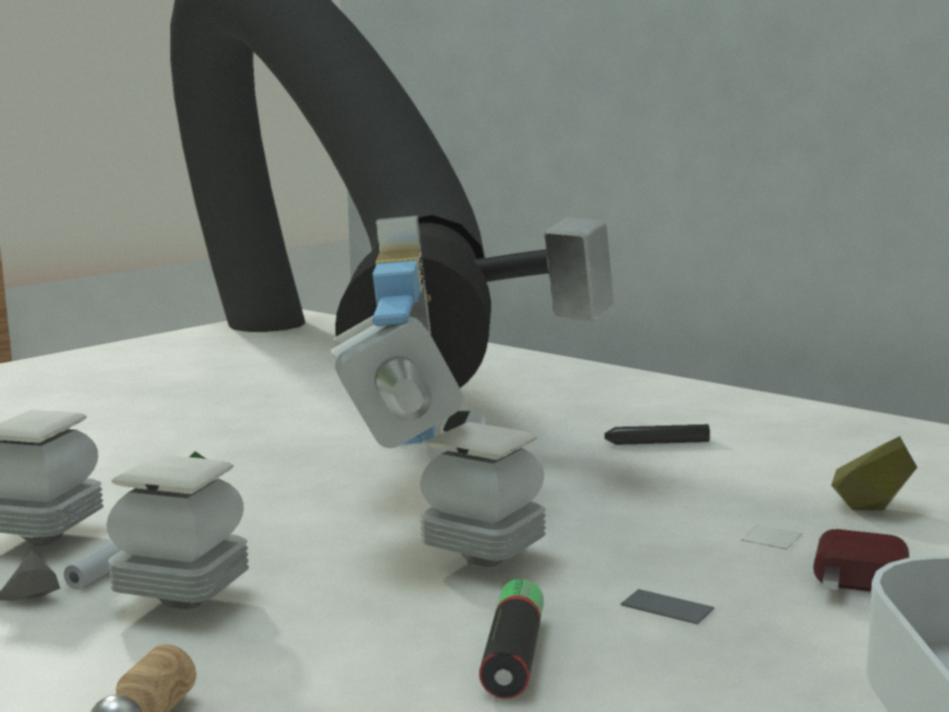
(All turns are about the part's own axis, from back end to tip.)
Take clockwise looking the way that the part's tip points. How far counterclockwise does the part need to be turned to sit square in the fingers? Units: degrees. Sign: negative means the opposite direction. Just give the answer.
21
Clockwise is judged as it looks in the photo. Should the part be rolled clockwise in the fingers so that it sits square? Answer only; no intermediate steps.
yes
